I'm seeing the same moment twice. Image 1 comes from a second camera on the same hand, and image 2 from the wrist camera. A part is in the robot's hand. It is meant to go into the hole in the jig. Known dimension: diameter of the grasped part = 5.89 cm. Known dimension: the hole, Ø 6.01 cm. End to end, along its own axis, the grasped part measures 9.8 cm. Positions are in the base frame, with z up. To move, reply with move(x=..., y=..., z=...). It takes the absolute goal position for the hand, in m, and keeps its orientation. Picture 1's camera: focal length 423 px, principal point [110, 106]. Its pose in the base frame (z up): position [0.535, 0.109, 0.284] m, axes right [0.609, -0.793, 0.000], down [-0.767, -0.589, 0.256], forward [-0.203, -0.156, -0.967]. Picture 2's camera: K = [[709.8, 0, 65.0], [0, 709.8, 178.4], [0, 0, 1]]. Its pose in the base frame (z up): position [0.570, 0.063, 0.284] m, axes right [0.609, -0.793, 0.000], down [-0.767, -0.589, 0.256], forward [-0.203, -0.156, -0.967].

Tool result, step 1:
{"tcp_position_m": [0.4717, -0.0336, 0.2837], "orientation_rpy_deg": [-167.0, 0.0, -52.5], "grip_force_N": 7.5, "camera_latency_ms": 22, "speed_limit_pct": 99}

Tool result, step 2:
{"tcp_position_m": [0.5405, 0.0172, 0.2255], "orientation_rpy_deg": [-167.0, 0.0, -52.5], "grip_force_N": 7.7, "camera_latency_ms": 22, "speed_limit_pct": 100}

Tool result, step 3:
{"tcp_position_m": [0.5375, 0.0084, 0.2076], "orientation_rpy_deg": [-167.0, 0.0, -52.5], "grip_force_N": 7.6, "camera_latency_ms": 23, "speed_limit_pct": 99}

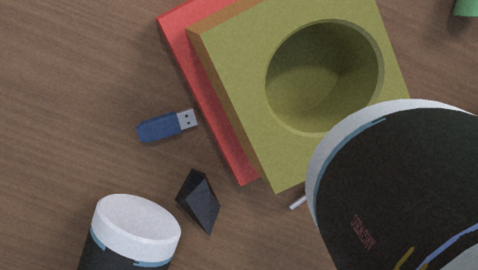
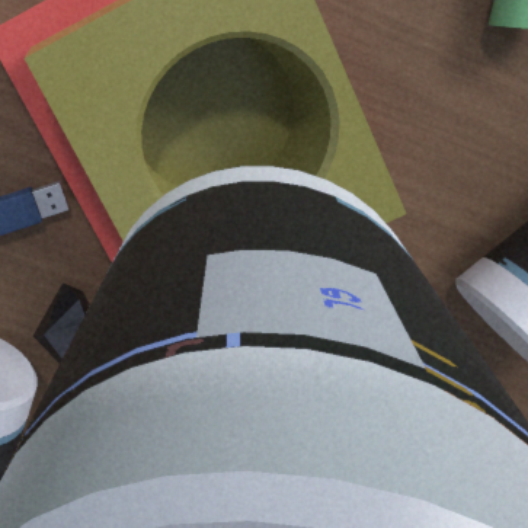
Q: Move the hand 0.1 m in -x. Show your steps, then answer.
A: Now at [0.5375, 0.0084, 0.2076]
Move by [-0.1000, 0.0000, 0.0000]
x: 0.5375 - 0.1000 = 0.4375
y: 0.0084 + 0.0000 = 0.0084
z: 0.2076 + 0.0000 = 0.2076
=> move(x=0.4375, y=0.0084, z=0.2076)

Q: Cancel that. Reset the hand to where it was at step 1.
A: move(x=0.4717, y=-0.0336, z=0.2837)

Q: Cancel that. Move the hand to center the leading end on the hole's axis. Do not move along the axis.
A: move(x=0.5611, y=0.0059, z=0.2076)

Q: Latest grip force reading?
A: 7.6 N
